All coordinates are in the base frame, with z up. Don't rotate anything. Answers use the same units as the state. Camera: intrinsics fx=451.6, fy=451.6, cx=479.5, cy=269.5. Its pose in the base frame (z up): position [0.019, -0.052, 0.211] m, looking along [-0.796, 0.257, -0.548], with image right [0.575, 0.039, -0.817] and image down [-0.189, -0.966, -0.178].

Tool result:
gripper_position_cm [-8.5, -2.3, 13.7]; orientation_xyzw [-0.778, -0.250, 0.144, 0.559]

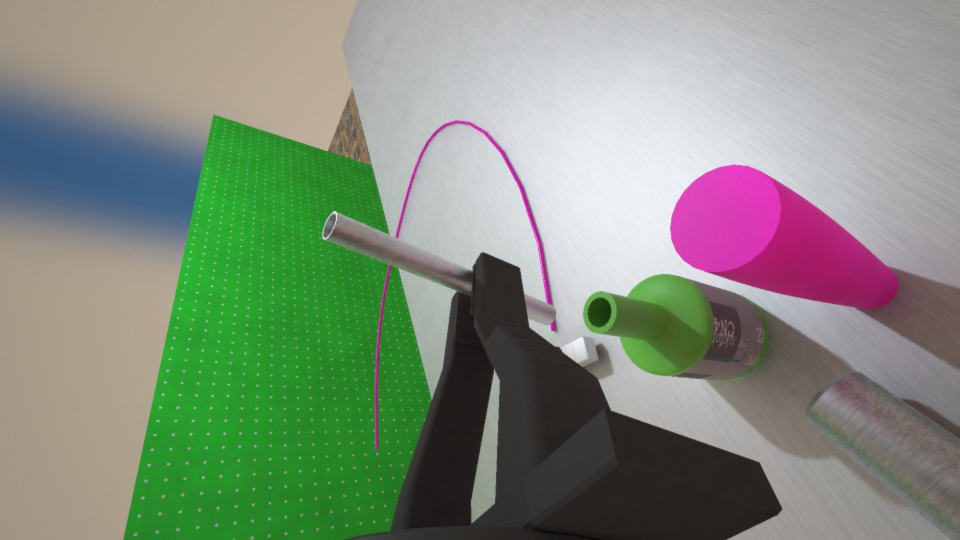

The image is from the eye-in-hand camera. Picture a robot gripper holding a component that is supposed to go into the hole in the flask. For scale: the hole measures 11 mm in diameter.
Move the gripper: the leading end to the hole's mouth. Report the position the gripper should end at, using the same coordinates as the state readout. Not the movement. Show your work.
Now at [-8.5, -2.3, 13.7]
Move by [-0.1, 0.4, -2.7]
x: -8.5 - 0.1 = -8.6
y: -2.3 + 0.4 = -1.9
z: 13.7 - 2.7 = 11.0
=> [-8.6, -1.9, 11.0]
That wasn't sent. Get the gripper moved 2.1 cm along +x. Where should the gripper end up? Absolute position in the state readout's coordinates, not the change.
[-6.4, -2.3, 13.7]
